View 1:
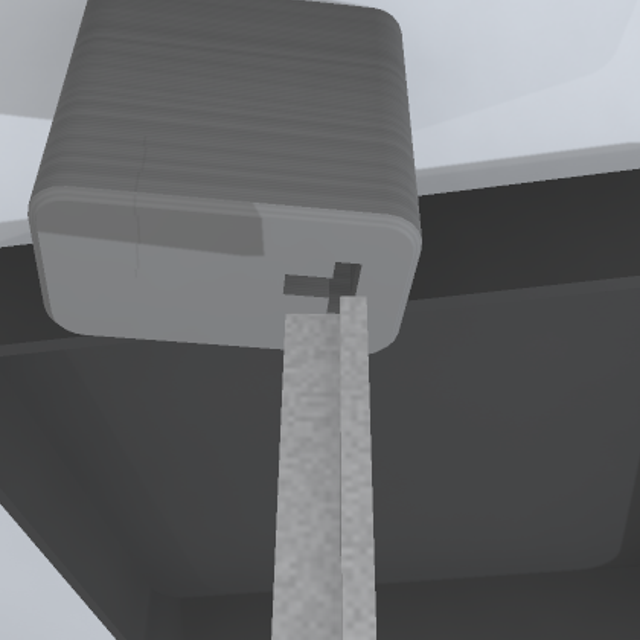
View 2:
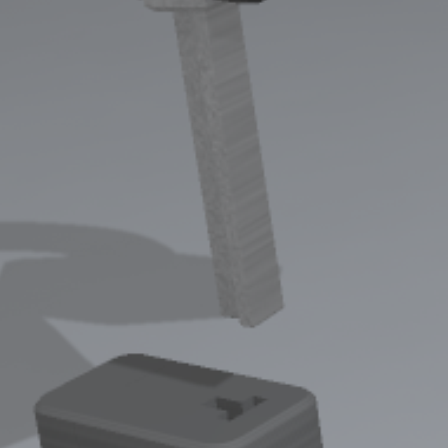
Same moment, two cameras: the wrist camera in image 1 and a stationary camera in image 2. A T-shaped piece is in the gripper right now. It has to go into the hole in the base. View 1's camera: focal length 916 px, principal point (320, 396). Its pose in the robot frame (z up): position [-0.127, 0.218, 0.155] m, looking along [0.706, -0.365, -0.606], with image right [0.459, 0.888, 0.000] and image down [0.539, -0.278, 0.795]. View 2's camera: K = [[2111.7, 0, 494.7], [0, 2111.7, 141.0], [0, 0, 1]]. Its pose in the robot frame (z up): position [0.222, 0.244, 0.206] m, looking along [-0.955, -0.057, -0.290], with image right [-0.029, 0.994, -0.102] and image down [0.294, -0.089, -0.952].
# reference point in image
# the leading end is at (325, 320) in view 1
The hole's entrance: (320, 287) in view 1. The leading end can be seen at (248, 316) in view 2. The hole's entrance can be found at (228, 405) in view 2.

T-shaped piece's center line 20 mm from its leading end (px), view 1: (324, 495)
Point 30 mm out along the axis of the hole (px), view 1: (320, 523)
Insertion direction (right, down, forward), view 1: [0.00, -0.80, 0.61]
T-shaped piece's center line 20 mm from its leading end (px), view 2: (228, 188)
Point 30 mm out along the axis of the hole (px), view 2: (199, 212)
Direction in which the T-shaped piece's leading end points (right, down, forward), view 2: [0.11, 0.95, 0.29]
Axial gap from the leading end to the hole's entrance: 11.3 mm
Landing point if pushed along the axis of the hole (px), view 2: (258, 386)
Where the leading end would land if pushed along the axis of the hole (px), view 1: (325, 241)
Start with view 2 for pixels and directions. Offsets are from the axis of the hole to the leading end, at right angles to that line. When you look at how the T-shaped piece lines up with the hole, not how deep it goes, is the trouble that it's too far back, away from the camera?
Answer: Yes
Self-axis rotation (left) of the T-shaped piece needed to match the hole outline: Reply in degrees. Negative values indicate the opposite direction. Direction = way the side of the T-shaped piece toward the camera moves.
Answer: +7
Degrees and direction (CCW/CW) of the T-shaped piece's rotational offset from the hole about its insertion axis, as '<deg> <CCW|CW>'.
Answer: 7 CCW
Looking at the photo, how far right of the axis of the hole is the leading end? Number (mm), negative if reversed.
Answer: +4.8
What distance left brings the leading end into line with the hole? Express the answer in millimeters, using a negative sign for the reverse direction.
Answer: +4.8
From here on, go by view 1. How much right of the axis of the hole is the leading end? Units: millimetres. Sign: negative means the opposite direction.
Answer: +0.5
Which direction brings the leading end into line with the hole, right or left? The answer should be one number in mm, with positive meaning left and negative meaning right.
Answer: +0.5
